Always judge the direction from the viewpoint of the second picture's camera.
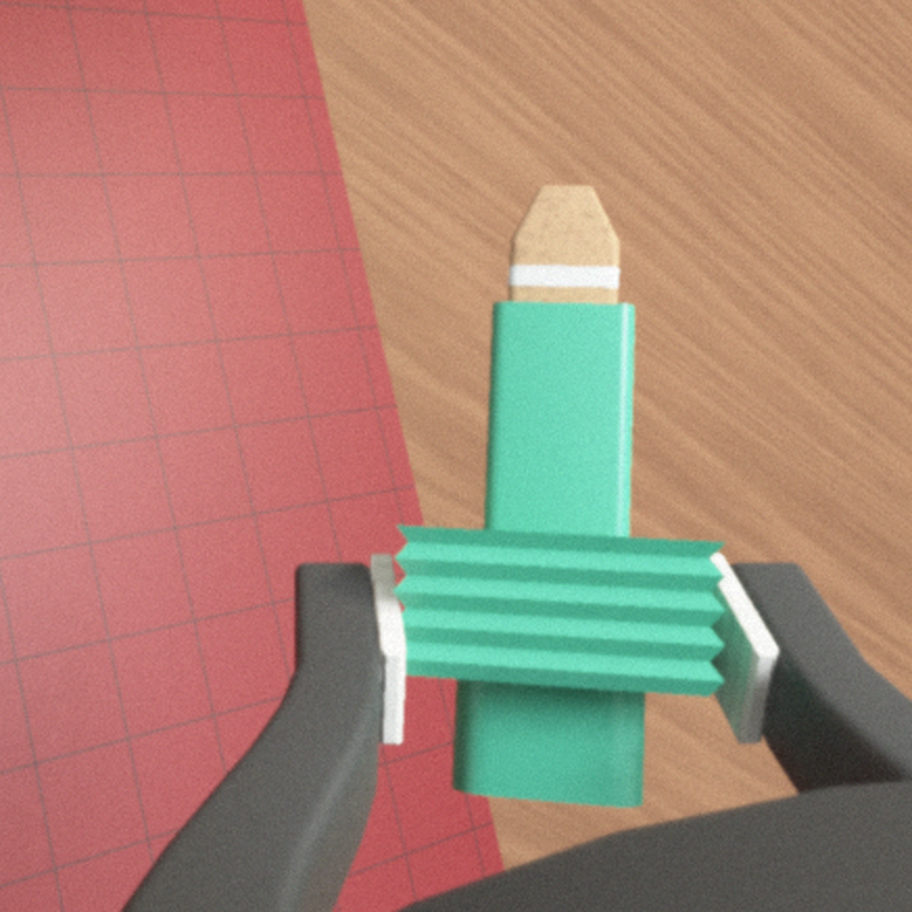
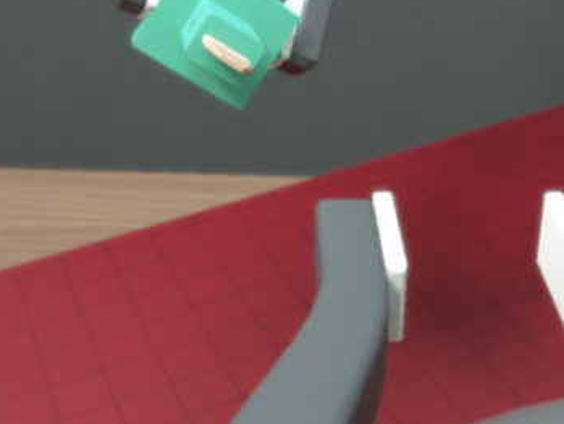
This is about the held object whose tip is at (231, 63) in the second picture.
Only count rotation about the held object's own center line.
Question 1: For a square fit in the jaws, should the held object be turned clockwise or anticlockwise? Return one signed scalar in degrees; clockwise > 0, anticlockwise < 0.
-10
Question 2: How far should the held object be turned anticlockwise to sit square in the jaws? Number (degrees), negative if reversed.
+10
